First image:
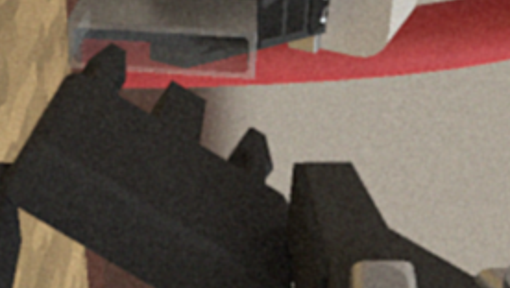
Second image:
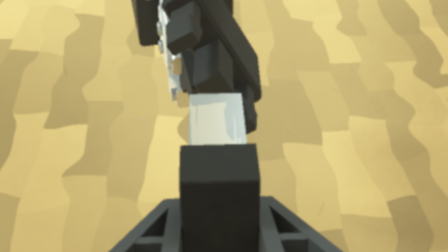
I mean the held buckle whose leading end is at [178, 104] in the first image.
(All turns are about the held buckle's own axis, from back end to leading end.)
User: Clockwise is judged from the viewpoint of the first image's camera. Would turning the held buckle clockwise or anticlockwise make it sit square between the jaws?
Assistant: anticlockwise
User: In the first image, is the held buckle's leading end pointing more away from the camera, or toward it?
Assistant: away
